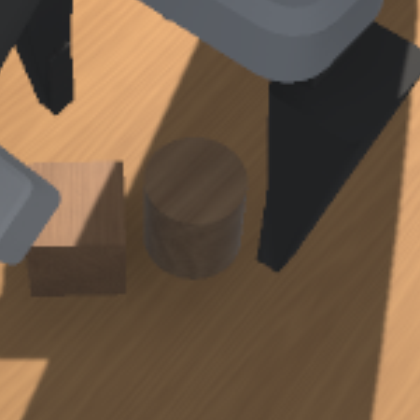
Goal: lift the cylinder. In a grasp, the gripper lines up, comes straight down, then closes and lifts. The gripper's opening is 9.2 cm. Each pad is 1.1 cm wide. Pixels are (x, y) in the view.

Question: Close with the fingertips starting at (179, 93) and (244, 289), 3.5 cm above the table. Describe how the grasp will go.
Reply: It's held firmly, and lifts cleanly.
